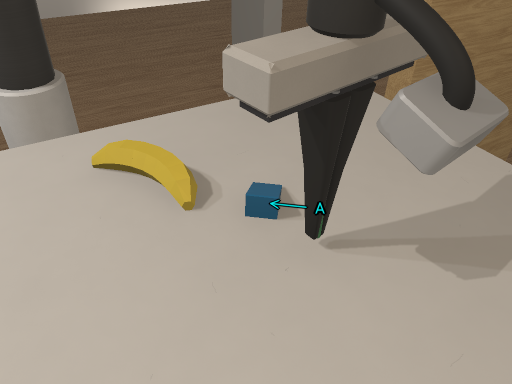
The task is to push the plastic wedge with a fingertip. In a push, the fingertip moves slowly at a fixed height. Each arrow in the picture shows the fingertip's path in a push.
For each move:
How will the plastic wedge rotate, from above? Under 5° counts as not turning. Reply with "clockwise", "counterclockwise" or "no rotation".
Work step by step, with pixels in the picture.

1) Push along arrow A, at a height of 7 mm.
Center of mass: (263, 198)
Path: (306, 207) to (270, 203)
Looking along the push, its line passes 5 mm left of the center of mass.
Pushing on the left turns it clockwise.
Answer: clockwise
